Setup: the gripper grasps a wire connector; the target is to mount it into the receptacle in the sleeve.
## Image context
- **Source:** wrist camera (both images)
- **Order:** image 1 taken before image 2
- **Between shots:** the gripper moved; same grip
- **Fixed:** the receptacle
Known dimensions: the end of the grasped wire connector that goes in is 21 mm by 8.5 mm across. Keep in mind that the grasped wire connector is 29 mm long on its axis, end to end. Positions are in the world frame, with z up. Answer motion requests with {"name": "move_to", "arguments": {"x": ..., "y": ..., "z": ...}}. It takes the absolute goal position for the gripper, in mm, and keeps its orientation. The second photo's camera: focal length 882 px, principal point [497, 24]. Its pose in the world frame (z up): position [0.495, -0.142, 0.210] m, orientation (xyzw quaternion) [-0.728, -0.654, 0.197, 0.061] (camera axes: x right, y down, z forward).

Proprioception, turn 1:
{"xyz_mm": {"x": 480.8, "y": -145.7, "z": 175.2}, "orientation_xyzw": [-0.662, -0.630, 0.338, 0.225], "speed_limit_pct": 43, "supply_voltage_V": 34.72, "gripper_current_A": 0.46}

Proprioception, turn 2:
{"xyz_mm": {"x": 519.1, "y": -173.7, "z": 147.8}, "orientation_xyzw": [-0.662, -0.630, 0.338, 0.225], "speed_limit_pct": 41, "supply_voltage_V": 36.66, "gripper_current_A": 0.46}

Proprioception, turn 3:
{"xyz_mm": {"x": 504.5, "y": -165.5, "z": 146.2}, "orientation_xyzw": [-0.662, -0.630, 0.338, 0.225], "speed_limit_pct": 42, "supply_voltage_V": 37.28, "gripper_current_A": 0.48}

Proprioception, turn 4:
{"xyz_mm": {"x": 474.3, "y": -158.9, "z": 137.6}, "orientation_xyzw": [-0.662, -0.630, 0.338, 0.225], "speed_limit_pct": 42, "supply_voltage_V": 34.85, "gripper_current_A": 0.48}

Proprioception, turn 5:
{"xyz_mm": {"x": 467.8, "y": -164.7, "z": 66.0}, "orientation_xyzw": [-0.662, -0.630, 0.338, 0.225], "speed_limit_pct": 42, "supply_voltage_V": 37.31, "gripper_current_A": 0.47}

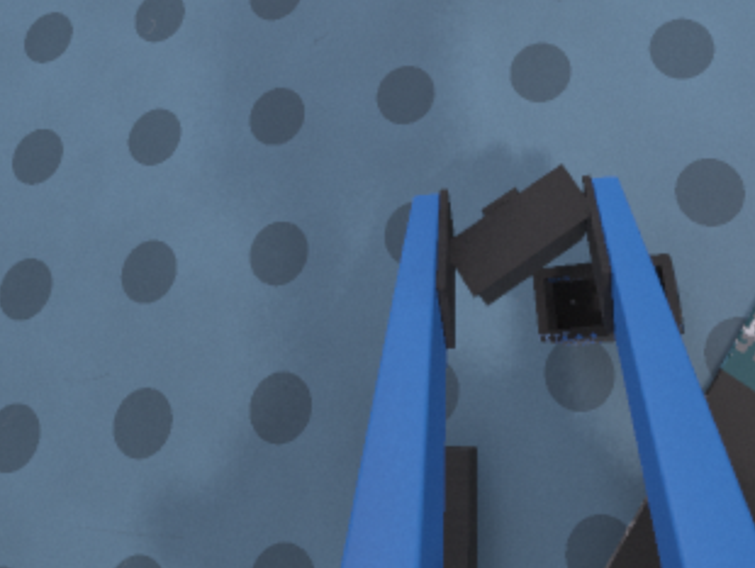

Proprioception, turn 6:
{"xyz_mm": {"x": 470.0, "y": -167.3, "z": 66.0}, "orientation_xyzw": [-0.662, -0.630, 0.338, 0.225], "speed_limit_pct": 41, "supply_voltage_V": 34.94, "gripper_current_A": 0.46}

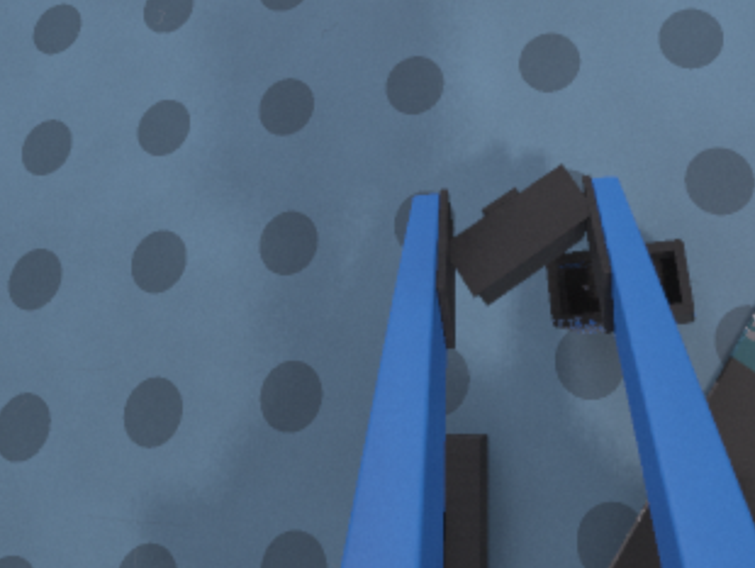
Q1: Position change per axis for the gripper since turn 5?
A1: {"x": 2.2, "y": -2.6, "z": 0.0}

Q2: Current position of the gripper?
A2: {"x": 470.0, "y": -167.3, "z": 66.0}

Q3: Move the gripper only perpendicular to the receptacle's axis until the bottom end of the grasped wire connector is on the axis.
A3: {"name": "move_to", "arguments": {"x": 476.6, "y": -150.7, "z": 66.0}}

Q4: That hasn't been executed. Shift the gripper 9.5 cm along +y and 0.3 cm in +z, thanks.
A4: {"name": "move_to", "arguments": {"x": 470.0, "y": -72.3, "z": 69.0}}
